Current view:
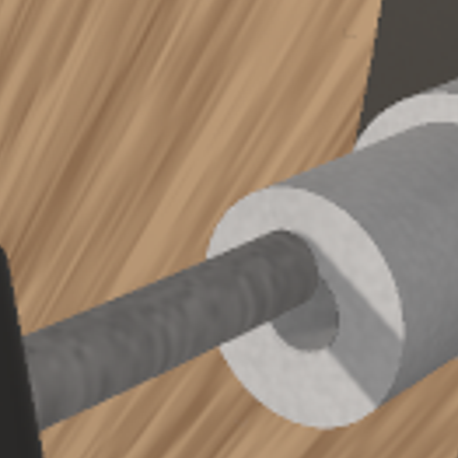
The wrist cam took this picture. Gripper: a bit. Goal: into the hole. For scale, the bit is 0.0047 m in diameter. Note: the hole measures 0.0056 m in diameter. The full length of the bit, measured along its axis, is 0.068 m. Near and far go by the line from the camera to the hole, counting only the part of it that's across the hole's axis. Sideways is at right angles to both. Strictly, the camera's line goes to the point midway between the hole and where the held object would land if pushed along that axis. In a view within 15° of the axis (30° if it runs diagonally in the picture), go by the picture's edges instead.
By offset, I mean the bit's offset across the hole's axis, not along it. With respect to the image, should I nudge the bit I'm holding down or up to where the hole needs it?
down
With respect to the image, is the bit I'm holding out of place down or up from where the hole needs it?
up
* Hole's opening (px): (298, 309)
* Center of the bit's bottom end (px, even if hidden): (291, 265)
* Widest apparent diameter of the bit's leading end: 63 px
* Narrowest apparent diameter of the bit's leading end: 47 px
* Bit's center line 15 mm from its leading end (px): (116, 346)
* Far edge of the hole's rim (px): (268, 324)
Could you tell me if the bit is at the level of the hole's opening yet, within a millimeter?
Yes
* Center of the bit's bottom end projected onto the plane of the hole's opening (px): (293, 264)
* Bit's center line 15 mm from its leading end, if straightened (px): (116, 346)
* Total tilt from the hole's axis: 0 degrees
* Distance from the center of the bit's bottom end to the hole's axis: 3 mm
